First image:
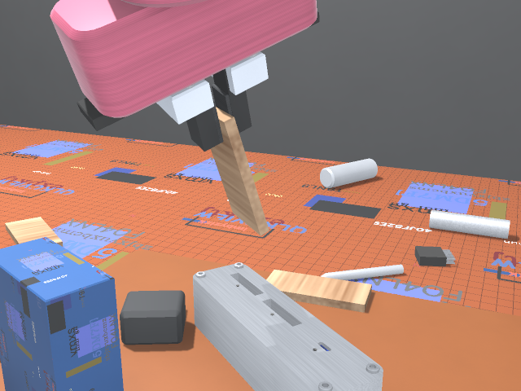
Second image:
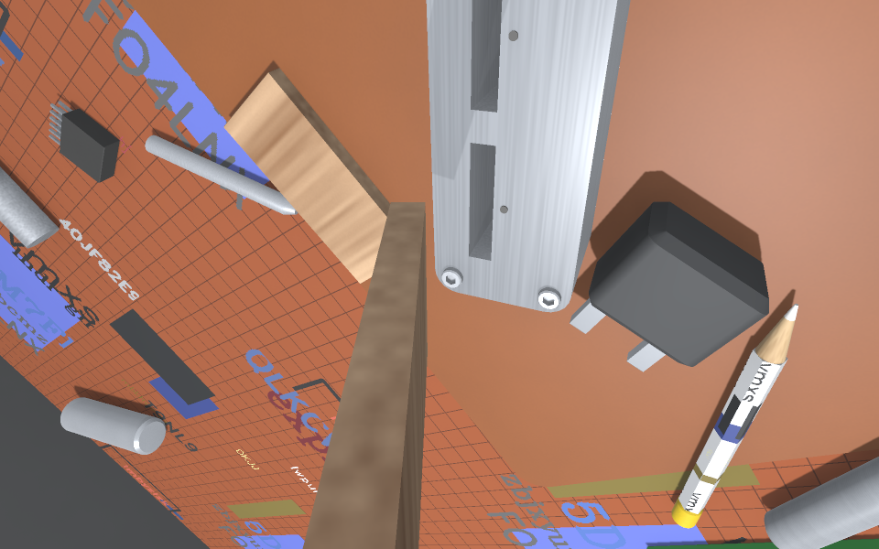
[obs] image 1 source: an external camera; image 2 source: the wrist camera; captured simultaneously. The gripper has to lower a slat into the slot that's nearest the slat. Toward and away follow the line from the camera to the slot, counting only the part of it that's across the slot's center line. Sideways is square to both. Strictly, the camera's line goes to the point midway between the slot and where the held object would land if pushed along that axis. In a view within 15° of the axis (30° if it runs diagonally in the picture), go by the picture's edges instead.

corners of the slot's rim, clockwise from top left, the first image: [229, 274], [238, 272], [264, 293], [255, 295]

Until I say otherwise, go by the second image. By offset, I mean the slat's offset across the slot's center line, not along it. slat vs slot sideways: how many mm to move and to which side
2.7 mm, right

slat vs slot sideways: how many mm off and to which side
2.7 mm, left
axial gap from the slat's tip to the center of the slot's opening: 42.7 mm

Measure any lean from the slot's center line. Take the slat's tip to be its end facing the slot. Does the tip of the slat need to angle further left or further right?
Further right

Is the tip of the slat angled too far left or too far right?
Too far left
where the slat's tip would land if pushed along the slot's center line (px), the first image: [250, 286]
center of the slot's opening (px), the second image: [481, 205]
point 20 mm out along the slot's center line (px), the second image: [453, 245]
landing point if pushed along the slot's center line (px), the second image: [481, 187]
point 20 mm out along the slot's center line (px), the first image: [246, 254]

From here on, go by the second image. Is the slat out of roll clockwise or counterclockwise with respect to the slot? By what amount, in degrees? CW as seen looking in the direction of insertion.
0 degrees
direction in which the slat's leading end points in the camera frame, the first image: [0.24, 0.79, 0.57]
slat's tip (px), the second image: [410, 283]
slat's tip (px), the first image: [250, 221]
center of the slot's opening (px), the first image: [246, 283]

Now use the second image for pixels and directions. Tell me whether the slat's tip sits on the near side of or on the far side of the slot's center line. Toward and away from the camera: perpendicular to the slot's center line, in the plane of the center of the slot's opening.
near side

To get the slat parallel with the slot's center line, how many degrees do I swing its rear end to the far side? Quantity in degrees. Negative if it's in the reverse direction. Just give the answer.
+18

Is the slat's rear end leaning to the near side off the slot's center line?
yes

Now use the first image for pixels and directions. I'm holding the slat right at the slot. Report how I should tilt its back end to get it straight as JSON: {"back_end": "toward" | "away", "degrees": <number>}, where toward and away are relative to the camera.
{"back_end": "away", "degrees": 18}

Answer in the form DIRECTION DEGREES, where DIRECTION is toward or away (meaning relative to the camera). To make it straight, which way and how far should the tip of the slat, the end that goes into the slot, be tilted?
toward 18
